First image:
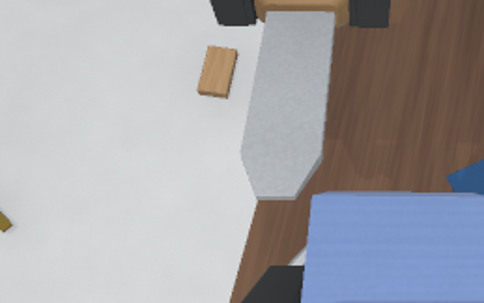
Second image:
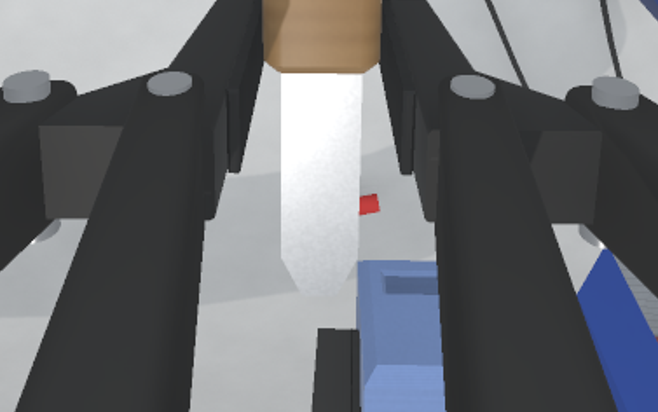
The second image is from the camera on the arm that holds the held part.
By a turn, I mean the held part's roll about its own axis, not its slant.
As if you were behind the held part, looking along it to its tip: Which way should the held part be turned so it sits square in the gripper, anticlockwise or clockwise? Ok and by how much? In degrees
0°
